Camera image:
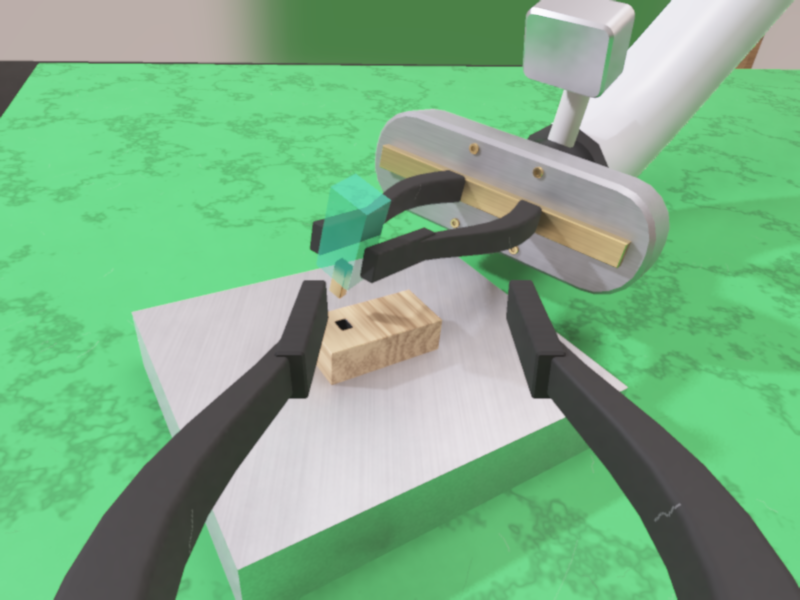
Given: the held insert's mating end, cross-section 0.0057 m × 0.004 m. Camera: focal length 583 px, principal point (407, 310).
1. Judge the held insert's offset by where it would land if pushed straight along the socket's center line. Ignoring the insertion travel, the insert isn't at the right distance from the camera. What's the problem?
It's too far from the camera.

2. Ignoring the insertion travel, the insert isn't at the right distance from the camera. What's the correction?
Bring it closer to the camera.

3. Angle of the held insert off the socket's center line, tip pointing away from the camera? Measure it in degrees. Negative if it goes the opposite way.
17

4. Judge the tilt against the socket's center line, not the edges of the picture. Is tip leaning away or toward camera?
away

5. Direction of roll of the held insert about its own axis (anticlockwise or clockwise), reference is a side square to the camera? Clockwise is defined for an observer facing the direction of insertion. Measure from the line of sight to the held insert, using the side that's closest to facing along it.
Clockwise

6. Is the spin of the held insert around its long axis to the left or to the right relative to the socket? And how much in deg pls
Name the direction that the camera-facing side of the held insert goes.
Right, 21°

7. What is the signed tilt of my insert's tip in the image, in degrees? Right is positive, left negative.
-8°
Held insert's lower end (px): (337, 292)
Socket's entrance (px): (343, 324)
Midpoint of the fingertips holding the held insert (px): (341, 252)
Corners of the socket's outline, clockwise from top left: (333, 321), (345, 318), (353, 327), (341, 331)
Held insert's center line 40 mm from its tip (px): (356, 211)
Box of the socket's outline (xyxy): [333, 318, 353, 331]
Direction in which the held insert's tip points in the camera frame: [-0.24, 0.61, 0.75]
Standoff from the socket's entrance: 9.6 mm
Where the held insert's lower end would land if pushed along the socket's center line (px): (337, 313)
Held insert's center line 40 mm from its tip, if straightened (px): (339, 190)
